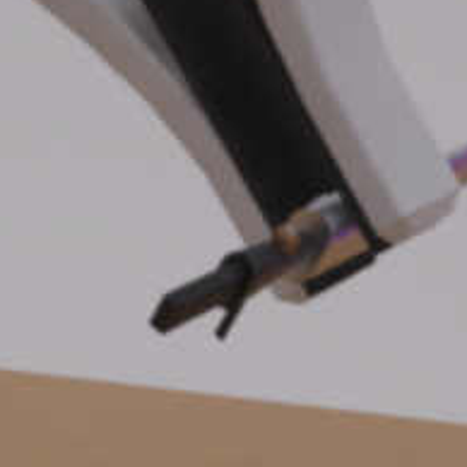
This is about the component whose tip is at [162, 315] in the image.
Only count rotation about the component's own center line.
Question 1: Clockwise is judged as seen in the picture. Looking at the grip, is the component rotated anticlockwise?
yes
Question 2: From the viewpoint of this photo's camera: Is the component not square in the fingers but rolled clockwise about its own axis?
no
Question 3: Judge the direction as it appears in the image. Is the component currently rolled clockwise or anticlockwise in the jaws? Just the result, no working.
anticlockwise
